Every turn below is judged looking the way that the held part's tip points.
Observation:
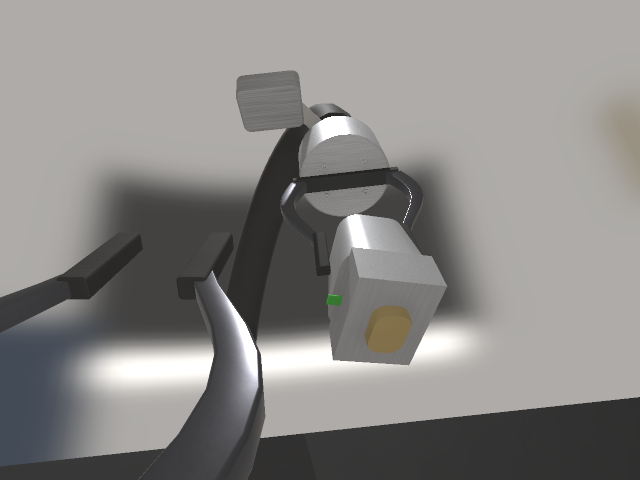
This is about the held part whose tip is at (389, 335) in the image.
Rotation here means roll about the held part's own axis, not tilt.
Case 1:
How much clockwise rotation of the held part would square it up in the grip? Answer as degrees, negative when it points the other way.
16

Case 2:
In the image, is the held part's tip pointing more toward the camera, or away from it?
Toward

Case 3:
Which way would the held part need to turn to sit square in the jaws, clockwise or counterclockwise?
Clockwise
